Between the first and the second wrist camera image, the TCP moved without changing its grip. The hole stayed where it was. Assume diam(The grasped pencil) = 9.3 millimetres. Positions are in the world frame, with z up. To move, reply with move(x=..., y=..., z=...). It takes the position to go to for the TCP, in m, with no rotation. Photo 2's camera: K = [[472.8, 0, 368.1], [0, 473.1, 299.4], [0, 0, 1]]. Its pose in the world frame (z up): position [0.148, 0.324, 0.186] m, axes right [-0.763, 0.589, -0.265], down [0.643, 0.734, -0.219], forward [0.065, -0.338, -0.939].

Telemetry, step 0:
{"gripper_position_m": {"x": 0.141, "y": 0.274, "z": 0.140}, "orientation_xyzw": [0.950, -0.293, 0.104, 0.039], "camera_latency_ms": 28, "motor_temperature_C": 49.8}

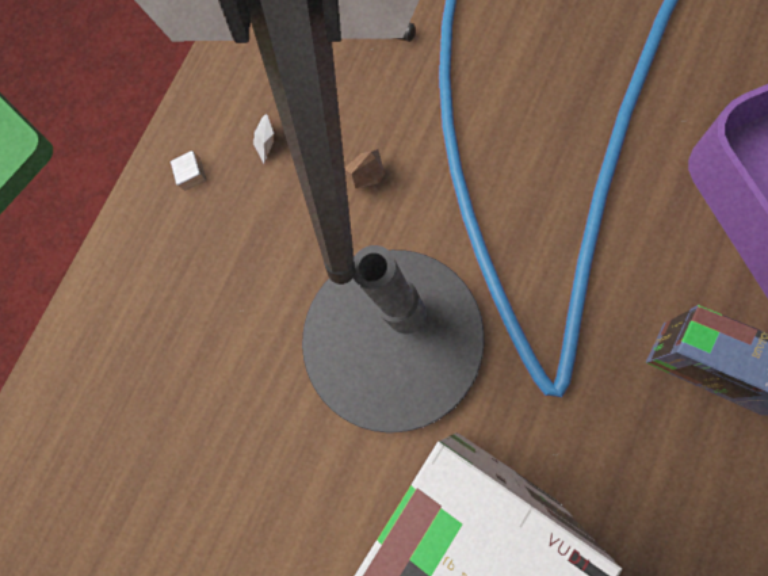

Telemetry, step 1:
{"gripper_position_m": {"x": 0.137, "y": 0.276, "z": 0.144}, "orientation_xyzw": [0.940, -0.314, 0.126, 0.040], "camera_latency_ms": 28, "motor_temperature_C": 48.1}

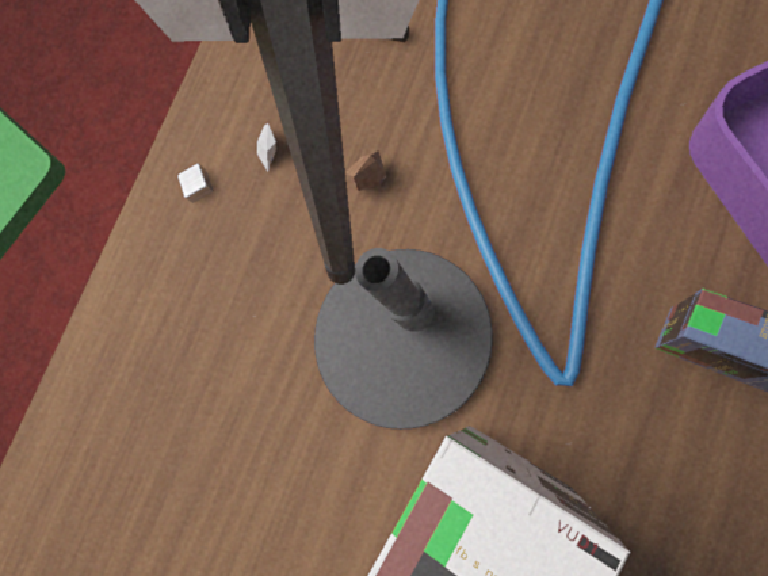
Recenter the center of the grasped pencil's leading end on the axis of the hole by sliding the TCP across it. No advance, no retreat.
move(x=0.128, y=0.280, z=0.144)
